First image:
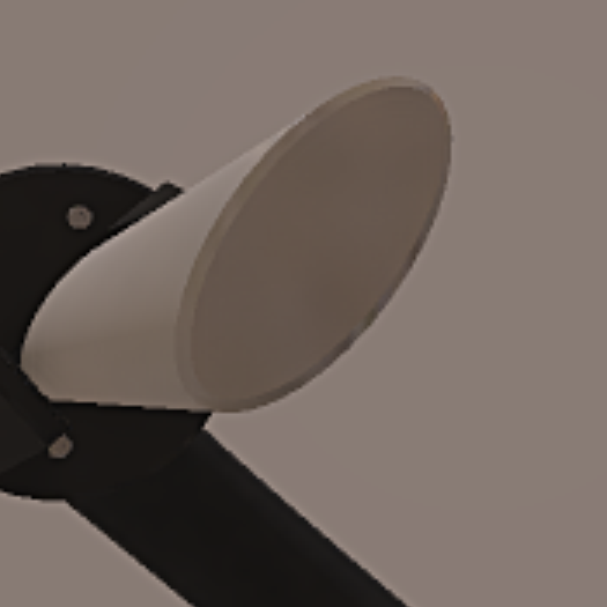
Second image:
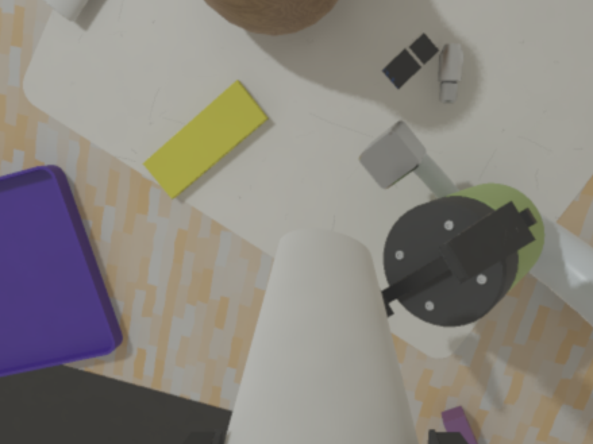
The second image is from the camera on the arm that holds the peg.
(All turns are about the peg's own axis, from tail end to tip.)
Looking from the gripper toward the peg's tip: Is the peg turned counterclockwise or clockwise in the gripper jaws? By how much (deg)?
Clockwise, 11.4 deg
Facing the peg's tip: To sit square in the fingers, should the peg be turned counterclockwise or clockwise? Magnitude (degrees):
Clockwise, 11.4 deg
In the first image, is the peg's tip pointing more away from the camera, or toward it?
Toward
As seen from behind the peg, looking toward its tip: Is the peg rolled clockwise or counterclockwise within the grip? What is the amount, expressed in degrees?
Clockwise, 11.4 deg
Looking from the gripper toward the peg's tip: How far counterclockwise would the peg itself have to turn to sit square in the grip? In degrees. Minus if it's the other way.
+11.4
